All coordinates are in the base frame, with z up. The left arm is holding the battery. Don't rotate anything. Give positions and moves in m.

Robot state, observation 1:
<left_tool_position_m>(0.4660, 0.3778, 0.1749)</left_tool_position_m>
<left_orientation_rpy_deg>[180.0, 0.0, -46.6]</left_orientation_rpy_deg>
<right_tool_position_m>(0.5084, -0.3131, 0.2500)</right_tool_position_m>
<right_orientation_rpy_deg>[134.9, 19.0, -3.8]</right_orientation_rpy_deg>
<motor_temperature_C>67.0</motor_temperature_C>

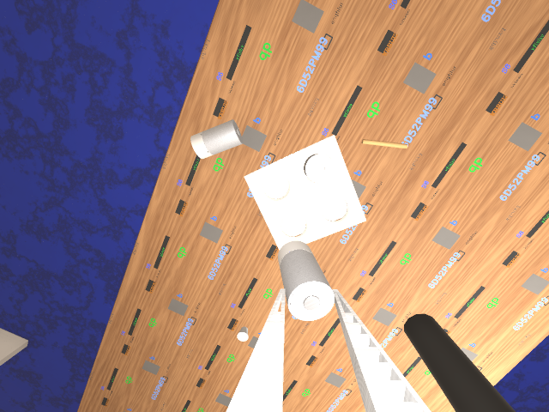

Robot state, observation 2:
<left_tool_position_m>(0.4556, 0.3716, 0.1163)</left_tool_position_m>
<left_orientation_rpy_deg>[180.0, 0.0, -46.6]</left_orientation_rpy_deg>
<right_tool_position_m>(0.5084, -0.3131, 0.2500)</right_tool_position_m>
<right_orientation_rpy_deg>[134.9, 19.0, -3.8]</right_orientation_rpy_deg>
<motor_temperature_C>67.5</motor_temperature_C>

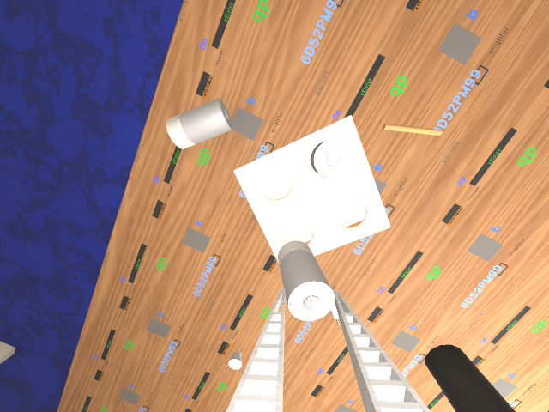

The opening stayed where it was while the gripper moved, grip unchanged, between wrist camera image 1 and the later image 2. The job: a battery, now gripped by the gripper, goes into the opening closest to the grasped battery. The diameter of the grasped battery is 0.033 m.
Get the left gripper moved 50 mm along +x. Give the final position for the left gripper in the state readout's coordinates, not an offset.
(0.5056, 0.3716, 0.1163)

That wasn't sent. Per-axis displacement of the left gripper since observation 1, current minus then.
(-0.0104, -0.0062, -0.0586)

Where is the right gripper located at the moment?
(0.5084, -0.3131, 0.2500)
